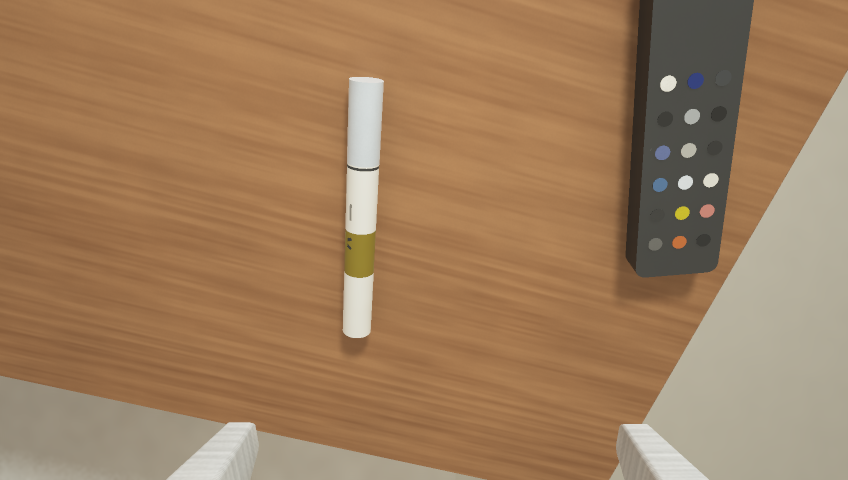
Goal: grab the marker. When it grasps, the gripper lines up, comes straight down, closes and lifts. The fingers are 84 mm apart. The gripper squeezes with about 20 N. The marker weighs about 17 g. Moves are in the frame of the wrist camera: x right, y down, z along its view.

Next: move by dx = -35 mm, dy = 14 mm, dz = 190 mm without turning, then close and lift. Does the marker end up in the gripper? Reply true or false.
false

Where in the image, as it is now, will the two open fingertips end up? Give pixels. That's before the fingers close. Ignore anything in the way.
(296, 342) and (440, 342)

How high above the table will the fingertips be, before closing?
8 mm

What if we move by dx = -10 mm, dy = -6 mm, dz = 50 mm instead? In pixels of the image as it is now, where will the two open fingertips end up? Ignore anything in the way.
(274, 362) and (532, 363)

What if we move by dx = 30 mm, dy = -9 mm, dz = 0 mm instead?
(385, 395) and (747, 396)

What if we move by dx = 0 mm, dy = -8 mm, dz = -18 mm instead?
(229, 429) and (649, 431)

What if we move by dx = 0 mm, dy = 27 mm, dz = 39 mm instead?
(296, 476) and (571, 477)

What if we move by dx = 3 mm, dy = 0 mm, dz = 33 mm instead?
(300, 395) and (587, 395)

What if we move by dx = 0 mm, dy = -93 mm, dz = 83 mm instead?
(322, 117) and (540, 115)
